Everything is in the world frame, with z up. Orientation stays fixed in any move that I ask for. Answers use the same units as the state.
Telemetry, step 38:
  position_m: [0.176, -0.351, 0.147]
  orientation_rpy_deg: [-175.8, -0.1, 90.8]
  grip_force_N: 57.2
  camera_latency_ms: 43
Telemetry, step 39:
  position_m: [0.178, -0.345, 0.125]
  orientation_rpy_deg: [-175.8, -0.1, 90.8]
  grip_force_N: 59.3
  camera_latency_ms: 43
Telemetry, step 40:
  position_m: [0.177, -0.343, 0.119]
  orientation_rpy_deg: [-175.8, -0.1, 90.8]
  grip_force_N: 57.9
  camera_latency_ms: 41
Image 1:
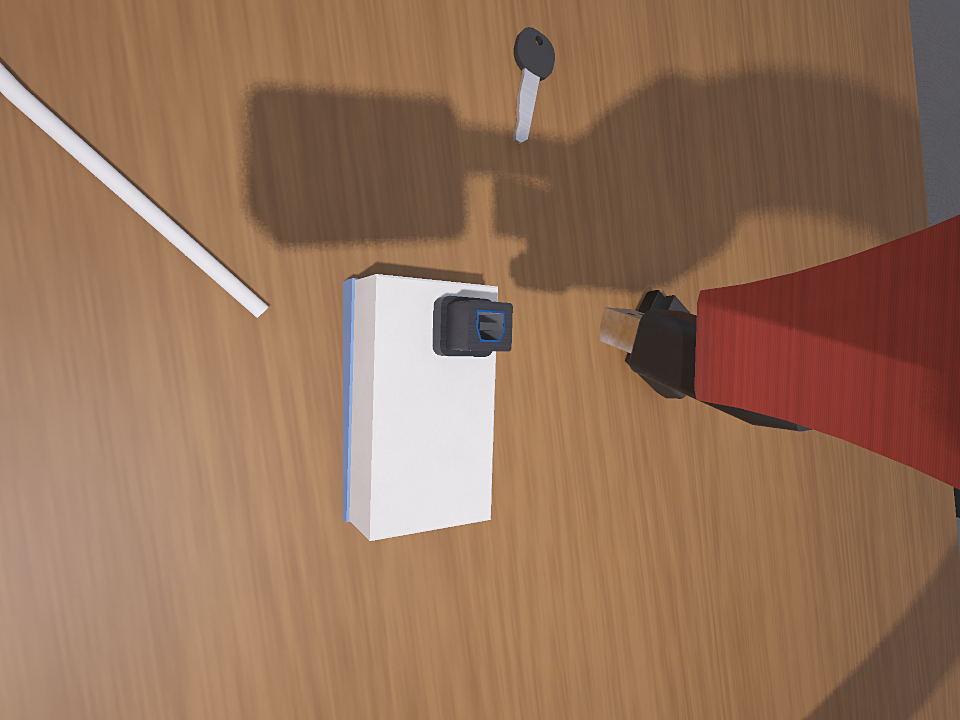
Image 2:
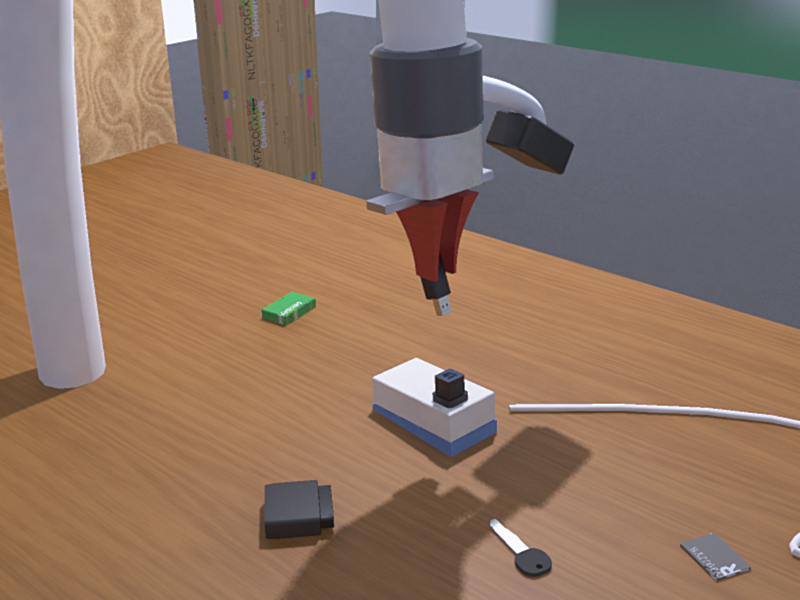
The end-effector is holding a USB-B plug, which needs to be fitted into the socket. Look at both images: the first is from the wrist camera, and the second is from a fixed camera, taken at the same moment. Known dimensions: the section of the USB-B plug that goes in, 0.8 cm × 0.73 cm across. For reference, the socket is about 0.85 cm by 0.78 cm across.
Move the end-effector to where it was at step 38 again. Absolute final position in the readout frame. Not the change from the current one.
[0.176, -0.351, 0.147]
